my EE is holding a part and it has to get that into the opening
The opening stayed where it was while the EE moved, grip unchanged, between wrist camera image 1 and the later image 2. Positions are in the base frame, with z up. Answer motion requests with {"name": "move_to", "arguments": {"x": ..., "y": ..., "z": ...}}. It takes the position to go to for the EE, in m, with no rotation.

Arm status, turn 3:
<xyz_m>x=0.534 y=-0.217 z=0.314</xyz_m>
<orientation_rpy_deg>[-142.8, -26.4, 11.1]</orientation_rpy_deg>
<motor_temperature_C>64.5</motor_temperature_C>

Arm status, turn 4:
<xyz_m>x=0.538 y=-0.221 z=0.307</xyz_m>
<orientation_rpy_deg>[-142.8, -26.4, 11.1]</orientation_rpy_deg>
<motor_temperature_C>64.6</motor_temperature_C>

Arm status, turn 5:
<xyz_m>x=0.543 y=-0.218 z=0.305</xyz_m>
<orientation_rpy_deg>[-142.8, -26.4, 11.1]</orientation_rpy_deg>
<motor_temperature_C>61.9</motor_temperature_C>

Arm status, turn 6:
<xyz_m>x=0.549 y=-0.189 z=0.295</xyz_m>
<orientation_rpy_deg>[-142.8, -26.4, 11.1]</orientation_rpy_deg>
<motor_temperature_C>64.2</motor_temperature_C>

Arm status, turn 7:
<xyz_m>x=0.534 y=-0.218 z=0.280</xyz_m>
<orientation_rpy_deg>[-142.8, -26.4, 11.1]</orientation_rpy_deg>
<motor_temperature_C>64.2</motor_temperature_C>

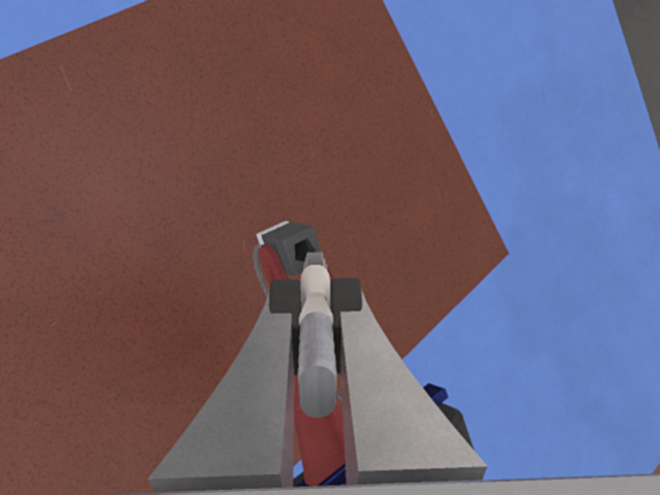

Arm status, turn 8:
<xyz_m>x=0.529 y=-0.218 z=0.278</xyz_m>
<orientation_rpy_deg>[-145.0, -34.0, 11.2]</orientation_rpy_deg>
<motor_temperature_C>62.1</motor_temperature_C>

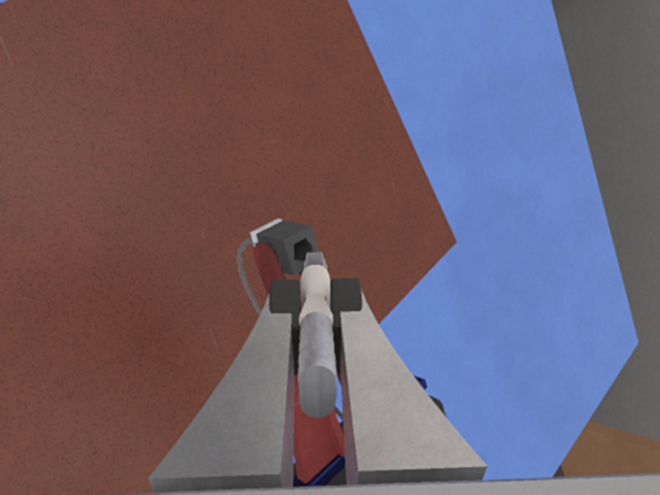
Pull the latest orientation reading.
[-145.0, -34.0, 11.2]
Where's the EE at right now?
x=0.529 y=-0.218 z=0.278
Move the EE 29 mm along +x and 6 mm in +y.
{"name": "move_to", "arguments": {"x": 0.558, "y": -0.212, "z": 0.278}}
